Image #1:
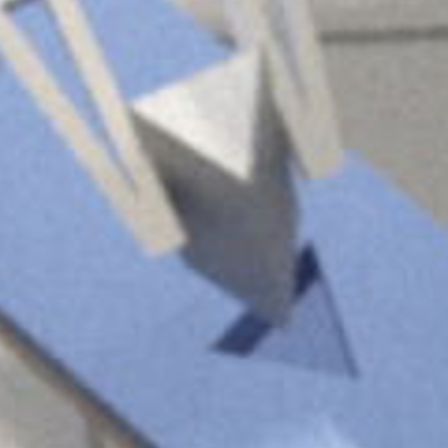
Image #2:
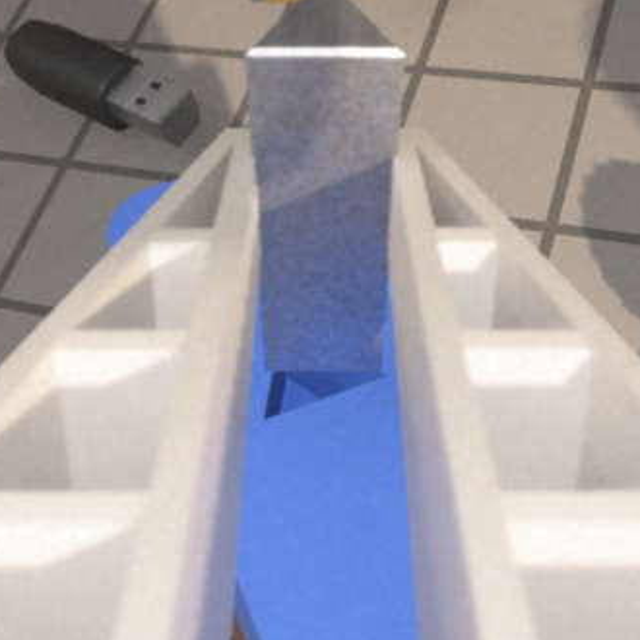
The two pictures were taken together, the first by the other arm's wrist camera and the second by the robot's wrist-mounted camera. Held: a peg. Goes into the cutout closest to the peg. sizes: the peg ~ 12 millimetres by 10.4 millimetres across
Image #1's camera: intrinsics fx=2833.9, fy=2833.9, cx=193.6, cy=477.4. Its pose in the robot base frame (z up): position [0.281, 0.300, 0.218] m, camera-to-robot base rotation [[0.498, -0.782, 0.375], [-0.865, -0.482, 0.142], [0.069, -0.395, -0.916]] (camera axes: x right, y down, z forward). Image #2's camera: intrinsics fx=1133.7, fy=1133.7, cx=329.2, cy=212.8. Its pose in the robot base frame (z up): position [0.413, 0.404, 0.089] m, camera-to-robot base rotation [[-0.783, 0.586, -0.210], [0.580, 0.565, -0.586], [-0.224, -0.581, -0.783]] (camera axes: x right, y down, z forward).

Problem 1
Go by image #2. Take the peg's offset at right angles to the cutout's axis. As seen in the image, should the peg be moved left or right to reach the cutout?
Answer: Left
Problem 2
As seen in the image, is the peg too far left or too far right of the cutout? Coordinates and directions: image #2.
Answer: Too far right
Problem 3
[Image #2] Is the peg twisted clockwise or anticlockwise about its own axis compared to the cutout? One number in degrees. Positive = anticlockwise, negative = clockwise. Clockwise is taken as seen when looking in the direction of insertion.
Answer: -23
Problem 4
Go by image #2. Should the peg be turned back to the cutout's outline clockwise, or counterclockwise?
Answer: counterclockwise
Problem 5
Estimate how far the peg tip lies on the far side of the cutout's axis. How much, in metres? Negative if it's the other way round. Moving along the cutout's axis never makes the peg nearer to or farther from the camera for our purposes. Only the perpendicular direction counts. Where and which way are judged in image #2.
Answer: -0.003
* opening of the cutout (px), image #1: (292,322)
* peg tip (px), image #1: (257,270)
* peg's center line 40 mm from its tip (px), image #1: (215,121)
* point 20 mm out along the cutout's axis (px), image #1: (277,260)
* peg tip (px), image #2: (323,345)
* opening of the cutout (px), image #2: (311,367)
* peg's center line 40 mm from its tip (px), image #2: (324,48)
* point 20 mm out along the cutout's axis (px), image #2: (309,253)
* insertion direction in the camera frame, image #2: [0.00, 0.67, 0.74]
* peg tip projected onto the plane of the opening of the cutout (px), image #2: (323,392)
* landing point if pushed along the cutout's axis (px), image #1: (265,298)
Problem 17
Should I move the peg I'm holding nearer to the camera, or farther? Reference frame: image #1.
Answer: I should move it nearer.
